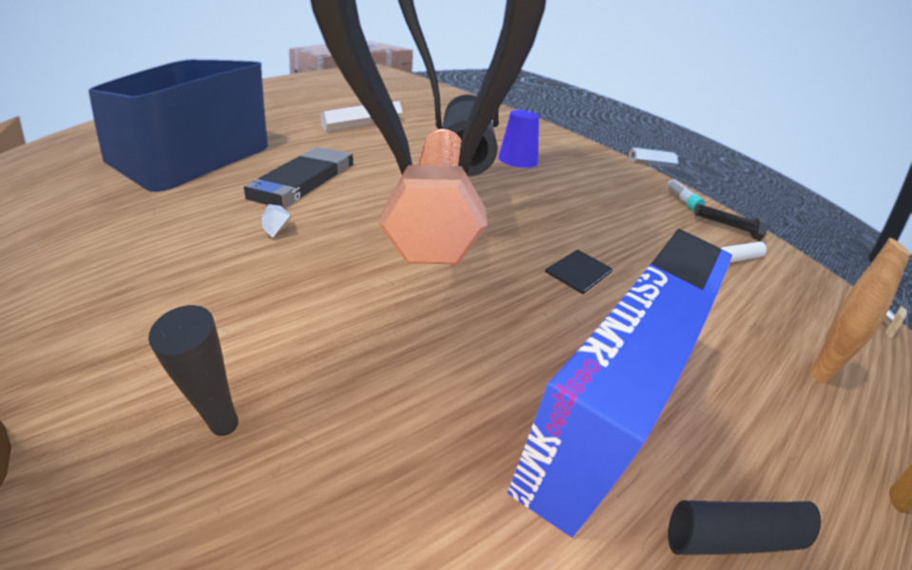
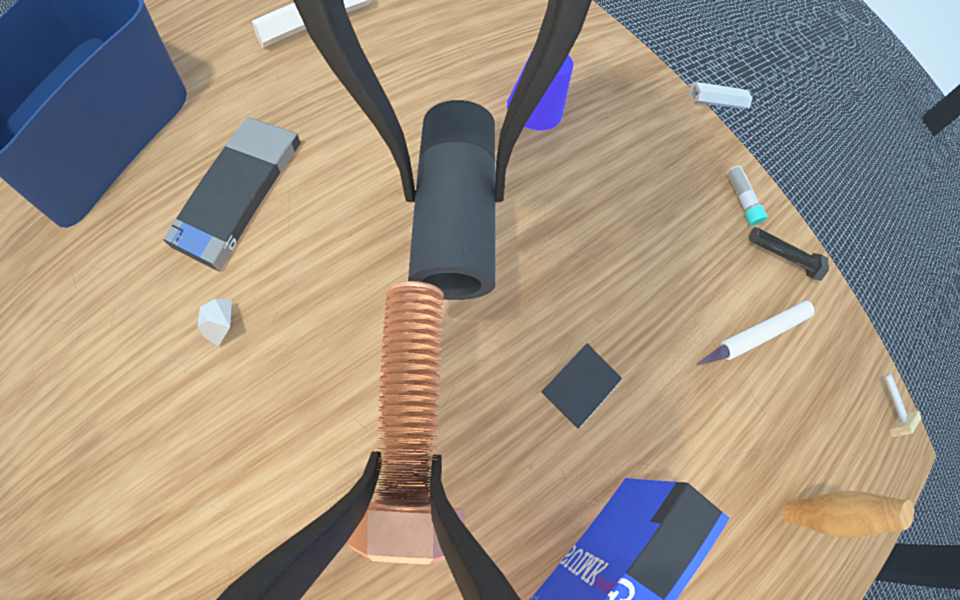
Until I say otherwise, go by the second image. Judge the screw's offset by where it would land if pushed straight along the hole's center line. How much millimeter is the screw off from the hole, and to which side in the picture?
12.2 mm to the left
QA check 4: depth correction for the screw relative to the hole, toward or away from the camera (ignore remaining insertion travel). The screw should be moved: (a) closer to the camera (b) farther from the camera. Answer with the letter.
b
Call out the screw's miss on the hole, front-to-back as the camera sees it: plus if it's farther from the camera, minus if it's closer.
-1.1 mm
